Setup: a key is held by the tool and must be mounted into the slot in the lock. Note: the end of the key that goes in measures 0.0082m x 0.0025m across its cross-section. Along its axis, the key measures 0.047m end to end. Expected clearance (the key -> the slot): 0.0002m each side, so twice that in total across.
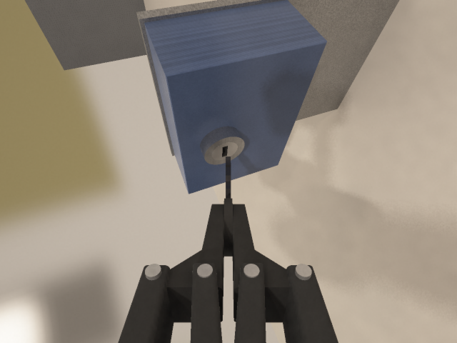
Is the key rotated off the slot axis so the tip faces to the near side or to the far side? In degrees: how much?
8 degrees to the far side

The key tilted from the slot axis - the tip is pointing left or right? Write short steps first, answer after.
Tip at [228, 157]
30 mm back along its center line: [228, 213]
If it were straight, that would be at [253, 210]
The difference has a component of 23.6 px left
At about 2.26 px/mm, that's 23.6 / 2.26 = 10.4 mm
Its tail end leans asin(10.4 / 30) = 20° that way, so its tip points right
So: right

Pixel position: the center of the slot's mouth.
[224, 151]

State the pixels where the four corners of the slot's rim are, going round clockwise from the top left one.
[222, 147], [227, 145], [227, 155], [222, 157]

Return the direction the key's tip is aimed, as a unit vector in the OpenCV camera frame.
[0.00, -0.84, 0.54]

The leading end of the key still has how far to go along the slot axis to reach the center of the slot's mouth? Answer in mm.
4.7 mm

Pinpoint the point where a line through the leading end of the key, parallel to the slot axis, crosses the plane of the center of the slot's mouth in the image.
[224, 150]
